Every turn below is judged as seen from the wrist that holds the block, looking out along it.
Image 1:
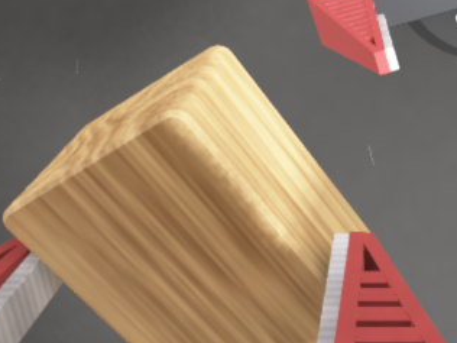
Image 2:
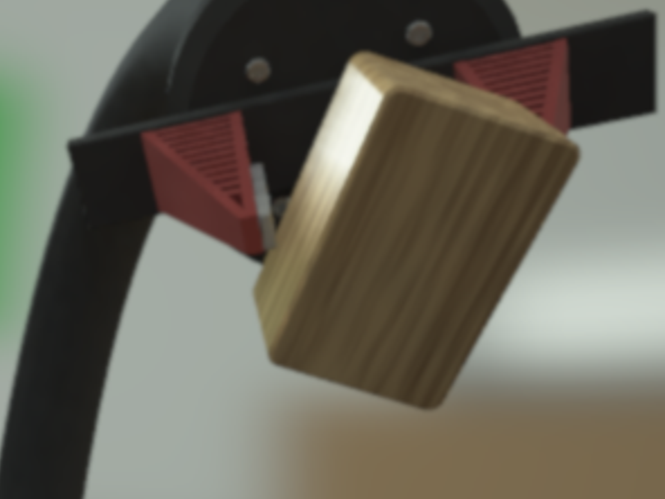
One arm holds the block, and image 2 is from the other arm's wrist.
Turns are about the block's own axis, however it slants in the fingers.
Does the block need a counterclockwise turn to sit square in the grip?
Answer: No
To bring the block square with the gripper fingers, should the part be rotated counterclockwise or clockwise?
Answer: Clockwise
